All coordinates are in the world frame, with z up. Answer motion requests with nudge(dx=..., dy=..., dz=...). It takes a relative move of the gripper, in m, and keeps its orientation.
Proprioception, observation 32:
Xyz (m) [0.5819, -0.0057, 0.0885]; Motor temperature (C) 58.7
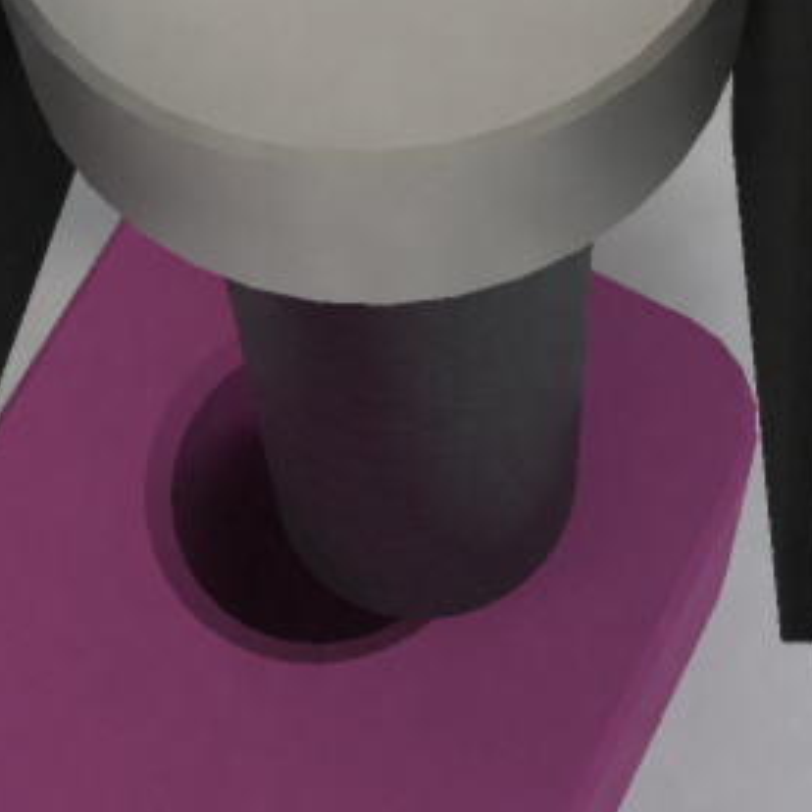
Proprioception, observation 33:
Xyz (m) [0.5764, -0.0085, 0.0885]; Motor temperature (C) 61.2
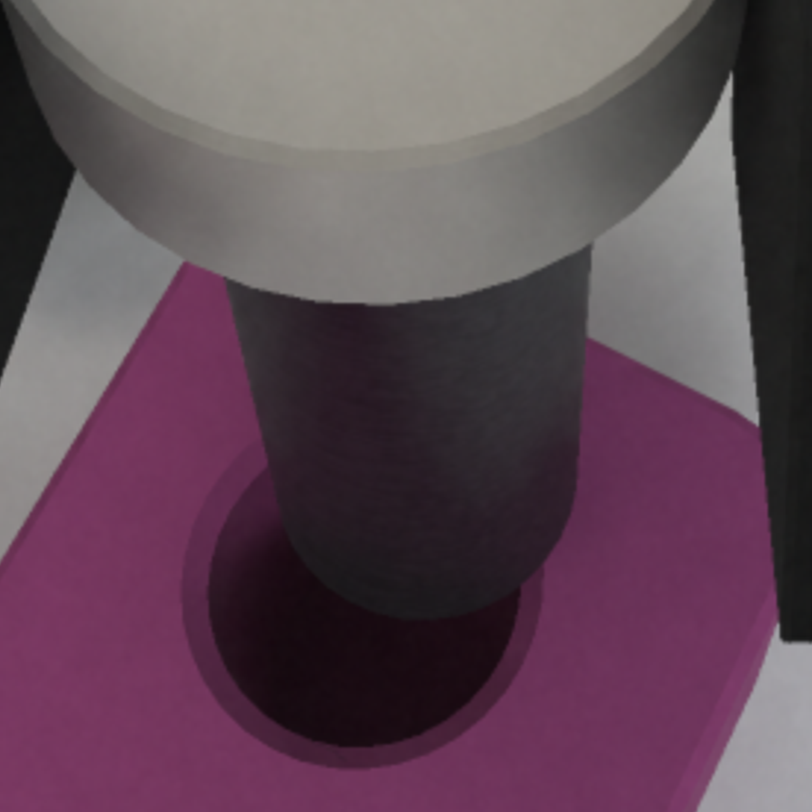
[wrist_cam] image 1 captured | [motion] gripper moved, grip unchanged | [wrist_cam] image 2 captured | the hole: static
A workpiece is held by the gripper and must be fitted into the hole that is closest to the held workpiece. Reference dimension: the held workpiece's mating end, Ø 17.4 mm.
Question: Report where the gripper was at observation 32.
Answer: [0.5819, -0.0057, 0.0885]

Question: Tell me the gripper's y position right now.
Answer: -0.0085 m
